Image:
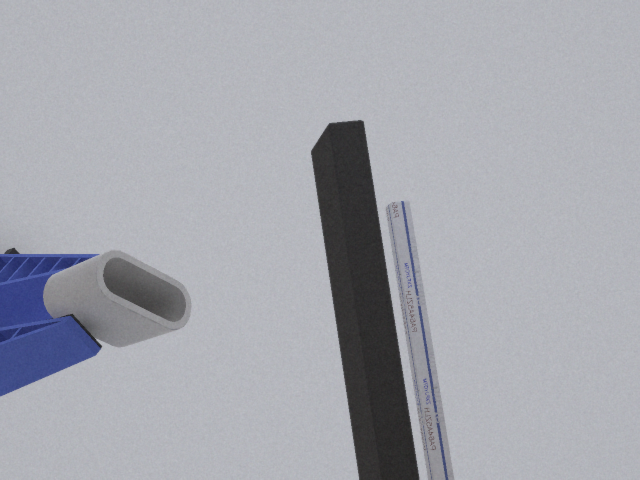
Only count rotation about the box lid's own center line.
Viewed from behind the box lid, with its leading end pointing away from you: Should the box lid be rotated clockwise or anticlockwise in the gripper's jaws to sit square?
anticlockwise
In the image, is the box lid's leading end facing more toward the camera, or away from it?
toward
